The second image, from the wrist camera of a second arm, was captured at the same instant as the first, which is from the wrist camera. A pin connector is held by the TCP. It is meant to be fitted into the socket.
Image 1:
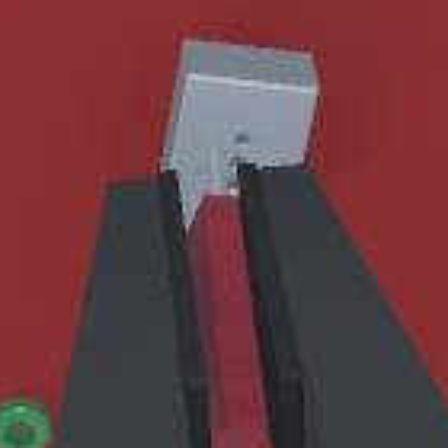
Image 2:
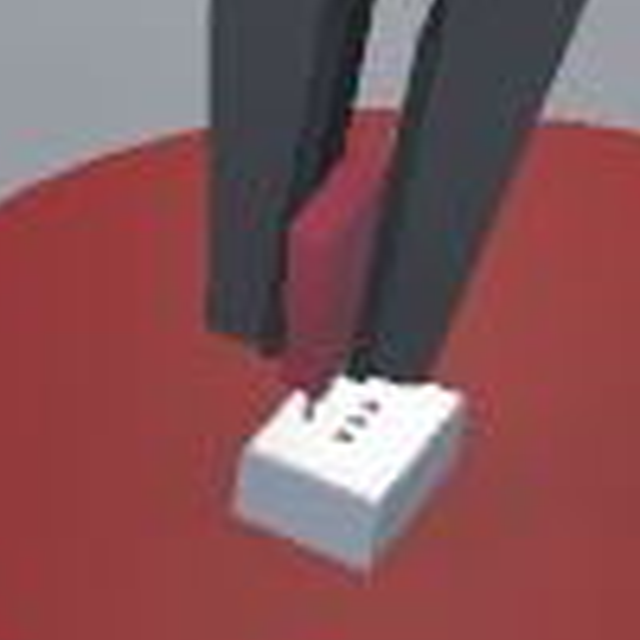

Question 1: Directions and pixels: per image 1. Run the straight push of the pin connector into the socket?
Not yet. Tilt the pin connector's rear end 23° toward the viewer, pivoting on its leading end. Twist it 4° anticlockwise, as seen from its rear end. Move the pin connector 3.0 mm to the right and 1.0 mm away from the viewer. Then guide it straight in.
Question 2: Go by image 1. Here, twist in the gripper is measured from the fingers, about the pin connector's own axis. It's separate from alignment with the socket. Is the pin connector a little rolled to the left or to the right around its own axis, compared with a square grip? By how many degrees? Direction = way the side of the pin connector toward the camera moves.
16° right
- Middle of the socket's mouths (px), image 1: (237, 163)
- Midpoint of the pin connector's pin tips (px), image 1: (204, 165)
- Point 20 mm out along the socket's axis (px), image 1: (255, 289)
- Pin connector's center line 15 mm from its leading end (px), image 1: (218, 305)
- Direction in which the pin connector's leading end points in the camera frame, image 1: [-0.05, -0.76, 0.64]
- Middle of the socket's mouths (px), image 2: (357, 421)
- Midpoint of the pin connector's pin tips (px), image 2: (324, 393)
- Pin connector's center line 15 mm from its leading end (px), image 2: (332, 295)
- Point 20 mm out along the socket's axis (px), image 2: (393, 220)
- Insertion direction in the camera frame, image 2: [-0.07, 0.84, 0.54]
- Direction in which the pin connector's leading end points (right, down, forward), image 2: [0.06, 0.58, 0.81]
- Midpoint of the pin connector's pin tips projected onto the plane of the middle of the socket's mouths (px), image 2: (322, 405)
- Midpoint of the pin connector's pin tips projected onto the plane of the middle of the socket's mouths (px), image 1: (204, 158)
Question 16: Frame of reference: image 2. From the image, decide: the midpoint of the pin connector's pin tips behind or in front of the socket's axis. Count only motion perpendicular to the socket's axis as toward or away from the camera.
Behind
